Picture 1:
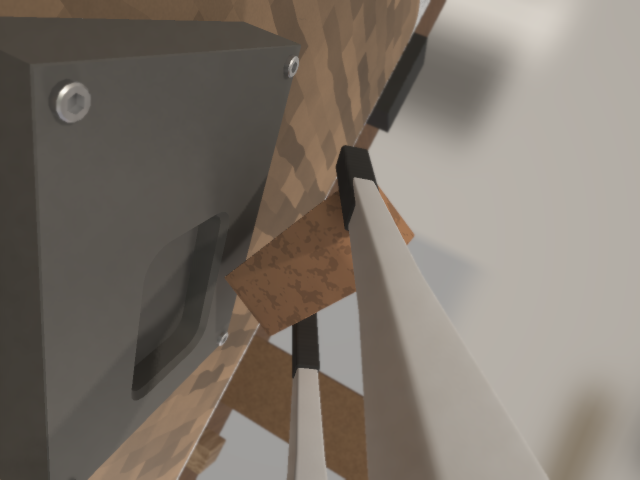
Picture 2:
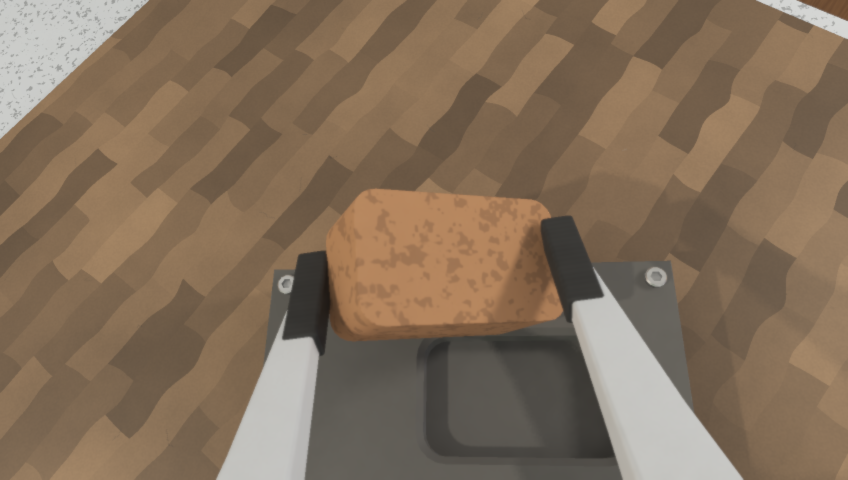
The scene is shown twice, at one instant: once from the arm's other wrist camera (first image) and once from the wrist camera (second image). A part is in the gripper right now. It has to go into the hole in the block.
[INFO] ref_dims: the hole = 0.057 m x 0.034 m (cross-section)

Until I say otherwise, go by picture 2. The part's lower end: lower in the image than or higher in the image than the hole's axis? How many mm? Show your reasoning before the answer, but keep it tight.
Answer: Leading end at (424, 280), hole at (522, 393)
Gap along the axis ≈ 17.0 mm
Pushed straight in, it lands at (430, 296)
Its miss has a component of 99.2 px toward the top of the picture
Scale that way ≈ 3.36 px/mm
Offset = 99.2 / 3.36 = 29.5 mm
Answer: 29.5 mm higher

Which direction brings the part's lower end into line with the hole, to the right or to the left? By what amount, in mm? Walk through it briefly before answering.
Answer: Leading end at (424, 280), hole at (522, 393)
Gap along the axis ≈ 17.0 mm
Pushed straight in, it lands at (430, 296)
Its miss has a component of 88.5 px to the left
Scale that way ≈ 3.37 px/mm
Offset = 88.5 / 3.37 = 26.3 mm
Answer: 26.3 mm right

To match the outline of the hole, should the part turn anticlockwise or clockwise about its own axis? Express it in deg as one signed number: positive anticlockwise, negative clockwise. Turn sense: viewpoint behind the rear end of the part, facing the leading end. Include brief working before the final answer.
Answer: Across its leading end, its midline runs from (419, 225) to (429, 337)
Matched to the hole, that would run from (425, 226) to (423, 337)
So it's rolled about 7° anticlockwise
Answer: -7

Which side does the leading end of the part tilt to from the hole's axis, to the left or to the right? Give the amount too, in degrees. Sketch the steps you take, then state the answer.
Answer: Leading end at (424, 280)
20 mm back along its center line: (456, 261)
If it were straight, that would be at (415, 256)
The difference has a component of 39.7 px to the right
At about 3.99 px/mm, that's 39.7 / 3.99 = 9.9 mm
Its rear end leans asin(9.9 / 20) = 30° that way, so its leading end points to the left
Answer: 30° left

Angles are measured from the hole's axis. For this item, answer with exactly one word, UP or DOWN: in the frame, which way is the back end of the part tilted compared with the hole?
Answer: DOWN
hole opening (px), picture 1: (181, 307)
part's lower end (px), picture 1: (292, 226)
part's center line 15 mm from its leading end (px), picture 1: (319, 262)
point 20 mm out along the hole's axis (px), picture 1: (235, 339)
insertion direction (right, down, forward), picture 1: [-0.87, -0.44, 0.21]
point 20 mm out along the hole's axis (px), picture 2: (526, 385)
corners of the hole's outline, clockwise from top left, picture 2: (423, 335), (618, 333), (632, 458), (422, 456)
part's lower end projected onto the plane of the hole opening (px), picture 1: (248, 203)

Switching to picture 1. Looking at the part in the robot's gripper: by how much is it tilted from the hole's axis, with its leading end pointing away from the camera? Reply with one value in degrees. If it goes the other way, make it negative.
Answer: -18

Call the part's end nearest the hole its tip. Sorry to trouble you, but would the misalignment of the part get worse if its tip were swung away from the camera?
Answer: No
